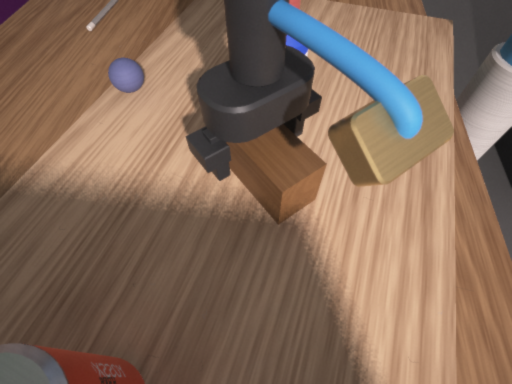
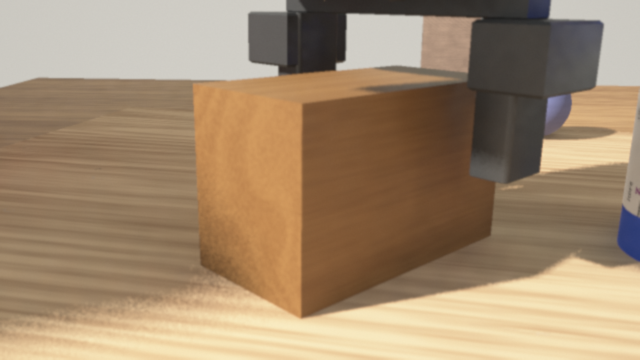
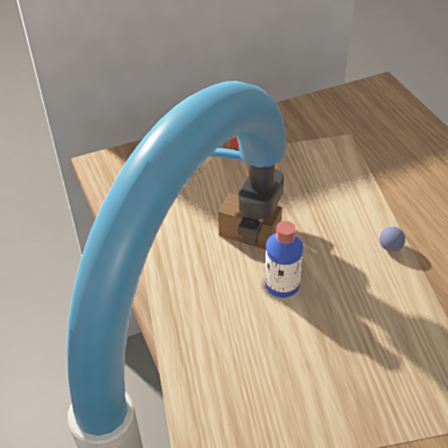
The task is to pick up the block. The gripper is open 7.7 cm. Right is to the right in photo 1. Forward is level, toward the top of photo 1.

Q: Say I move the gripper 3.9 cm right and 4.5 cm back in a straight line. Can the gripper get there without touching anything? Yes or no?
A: Yes
